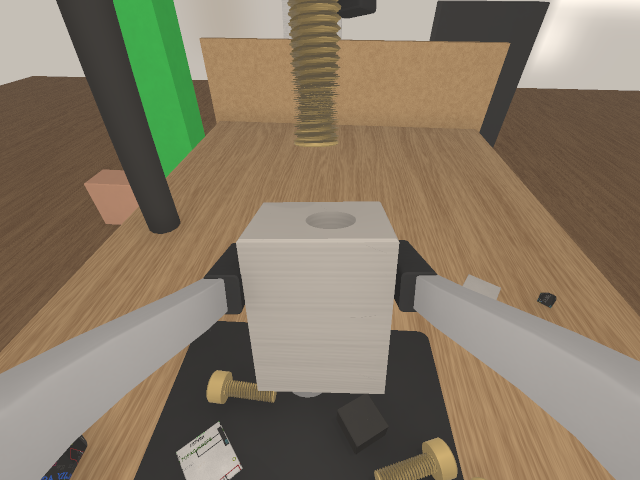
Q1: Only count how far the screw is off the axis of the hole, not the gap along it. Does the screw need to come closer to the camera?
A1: Yes.

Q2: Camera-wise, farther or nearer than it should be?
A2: Farther

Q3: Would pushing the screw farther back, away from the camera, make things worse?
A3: Yes

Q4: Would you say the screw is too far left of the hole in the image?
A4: Yes

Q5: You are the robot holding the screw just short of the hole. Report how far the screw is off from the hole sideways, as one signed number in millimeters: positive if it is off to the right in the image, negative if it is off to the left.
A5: -4.5 mm
